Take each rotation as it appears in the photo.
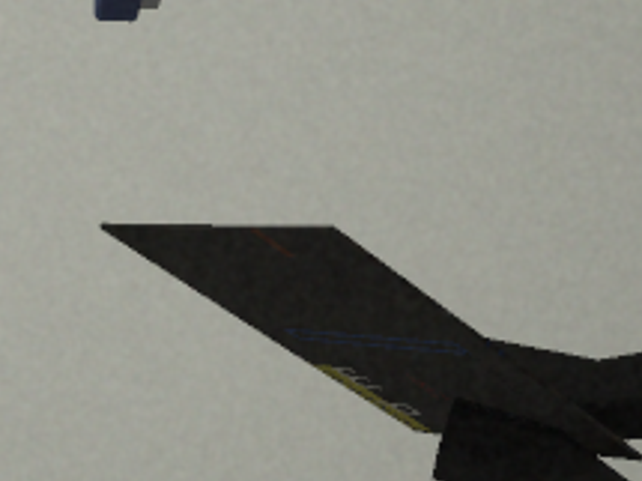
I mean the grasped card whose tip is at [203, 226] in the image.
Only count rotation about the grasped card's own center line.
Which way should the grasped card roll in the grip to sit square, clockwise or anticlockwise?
Anticlockwise
